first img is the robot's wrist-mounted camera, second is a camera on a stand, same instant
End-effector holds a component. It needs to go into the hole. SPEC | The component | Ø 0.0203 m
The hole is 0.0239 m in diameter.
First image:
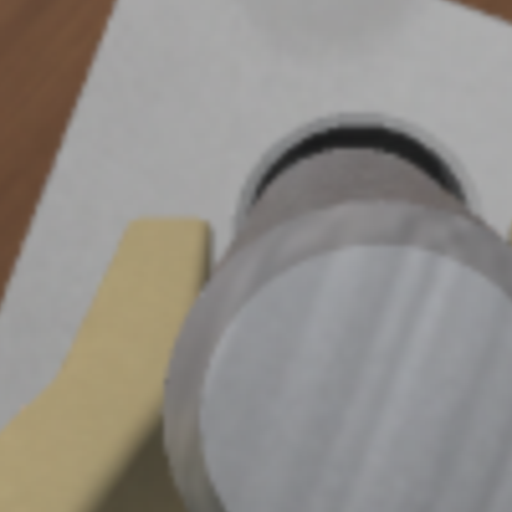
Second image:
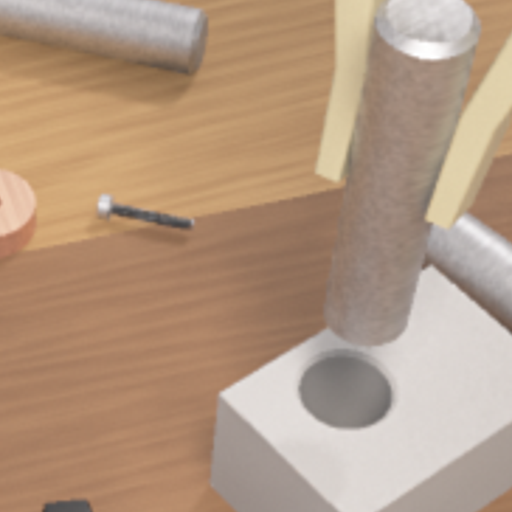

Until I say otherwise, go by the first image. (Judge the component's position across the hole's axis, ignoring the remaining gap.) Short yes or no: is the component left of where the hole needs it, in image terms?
Yes
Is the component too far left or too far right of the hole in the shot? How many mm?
Left, 1.0 mm
